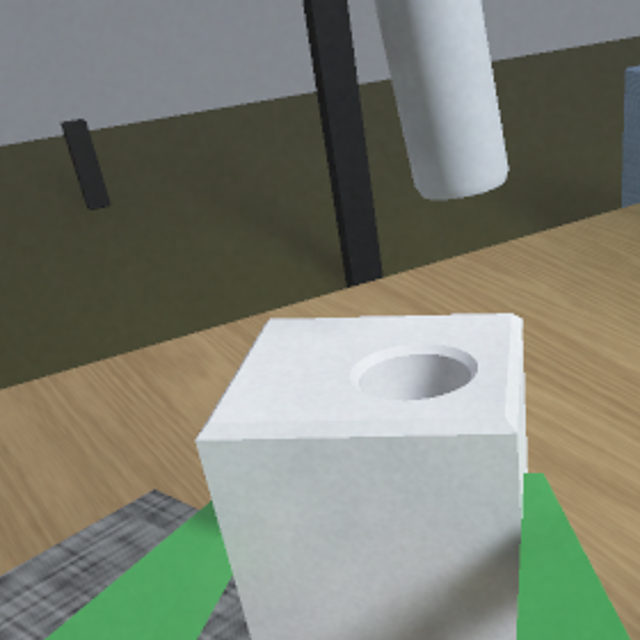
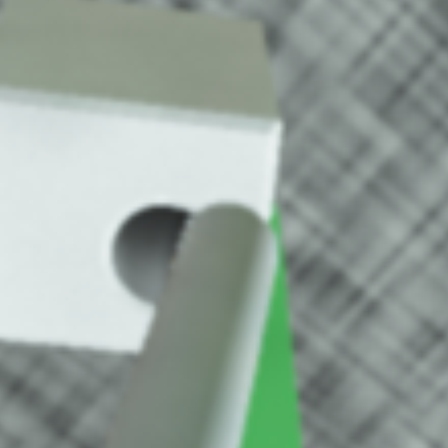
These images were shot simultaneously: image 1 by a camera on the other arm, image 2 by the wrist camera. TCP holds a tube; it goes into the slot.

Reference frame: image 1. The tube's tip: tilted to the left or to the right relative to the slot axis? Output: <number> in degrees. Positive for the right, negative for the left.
+7
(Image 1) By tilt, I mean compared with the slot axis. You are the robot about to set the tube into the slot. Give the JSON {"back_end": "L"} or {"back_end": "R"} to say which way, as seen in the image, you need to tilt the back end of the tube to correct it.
{"back_end": "R"}
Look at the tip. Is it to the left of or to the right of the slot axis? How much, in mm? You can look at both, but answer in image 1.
7 mm right
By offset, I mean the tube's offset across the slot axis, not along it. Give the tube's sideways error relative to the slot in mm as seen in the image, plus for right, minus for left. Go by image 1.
+7 mm
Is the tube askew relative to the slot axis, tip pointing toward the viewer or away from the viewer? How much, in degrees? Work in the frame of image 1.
3° toward
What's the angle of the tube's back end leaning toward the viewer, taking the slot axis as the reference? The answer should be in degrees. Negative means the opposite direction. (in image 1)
-3
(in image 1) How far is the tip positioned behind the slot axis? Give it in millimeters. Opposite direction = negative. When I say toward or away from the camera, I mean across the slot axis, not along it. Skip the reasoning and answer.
+8
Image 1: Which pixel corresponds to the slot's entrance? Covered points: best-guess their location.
(414, 370)
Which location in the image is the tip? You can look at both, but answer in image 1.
(463, 186)
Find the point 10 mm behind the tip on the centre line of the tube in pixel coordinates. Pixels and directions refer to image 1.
(442, 80)
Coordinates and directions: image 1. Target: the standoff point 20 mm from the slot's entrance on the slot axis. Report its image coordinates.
(392, 174)
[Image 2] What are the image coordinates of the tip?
(230, 246)
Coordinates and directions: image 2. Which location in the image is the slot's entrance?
(164, 258)
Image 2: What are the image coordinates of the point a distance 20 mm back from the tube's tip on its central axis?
(209, 317)
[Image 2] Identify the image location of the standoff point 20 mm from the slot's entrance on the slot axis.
(164, 333)
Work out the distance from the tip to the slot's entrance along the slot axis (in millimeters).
16
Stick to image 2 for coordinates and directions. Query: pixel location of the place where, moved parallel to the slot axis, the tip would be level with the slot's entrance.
(224, 190)
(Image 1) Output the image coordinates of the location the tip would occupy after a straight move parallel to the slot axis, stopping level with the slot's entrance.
(473, 336)
